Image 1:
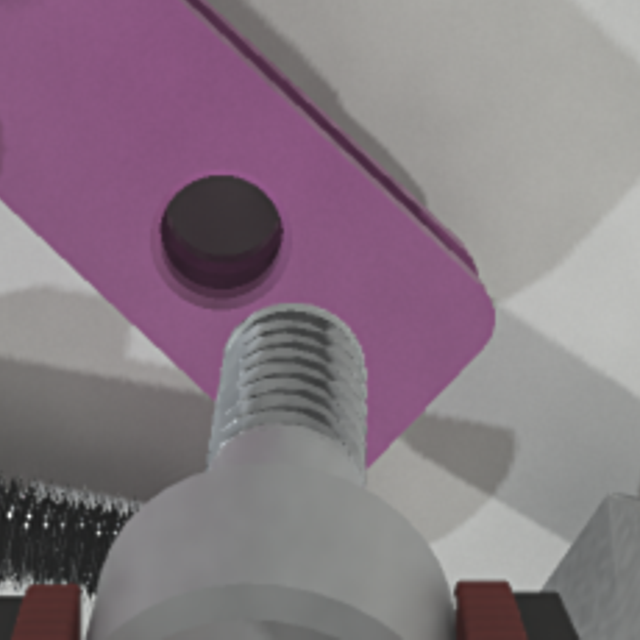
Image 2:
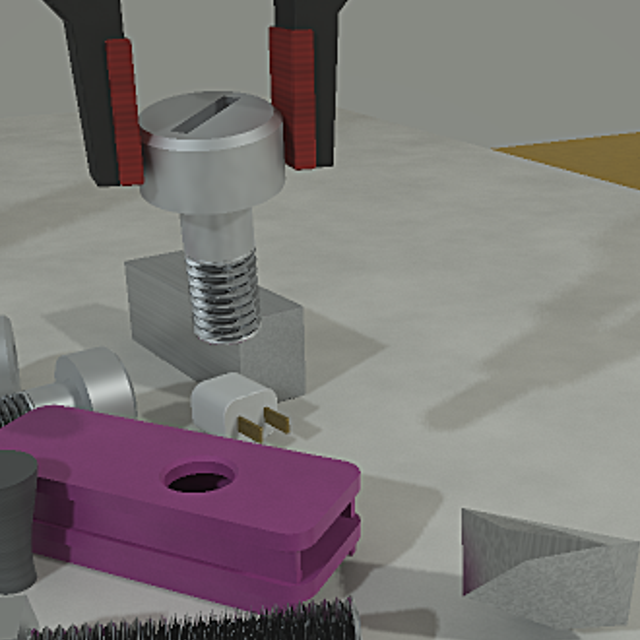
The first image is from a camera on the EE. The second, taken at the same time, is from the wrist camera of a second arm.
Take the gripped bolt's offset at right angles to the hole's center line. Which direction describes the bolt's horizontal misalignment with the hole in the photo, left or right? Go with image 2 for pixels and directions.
Right
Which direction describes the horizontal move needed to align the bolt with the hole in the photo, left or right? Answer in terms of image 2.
Left
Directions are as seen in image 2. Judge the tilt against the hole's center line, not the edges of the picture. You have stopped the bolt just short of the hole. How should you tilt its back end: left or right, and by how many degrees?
Right, 2°
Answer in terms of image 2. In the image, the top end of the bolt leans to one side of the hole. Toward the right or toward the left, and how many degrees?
Toward the left, 2°
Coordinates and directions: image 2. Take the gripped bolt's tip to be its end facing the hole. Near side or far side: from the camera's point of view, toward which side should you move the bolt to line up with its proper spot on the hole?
Near side
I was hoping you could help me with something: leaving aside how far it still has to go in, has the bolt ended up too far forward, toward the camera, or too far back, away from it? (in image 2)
back
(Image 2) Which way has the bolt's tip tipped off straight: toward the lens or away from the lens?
Away from the lens, by 12°.
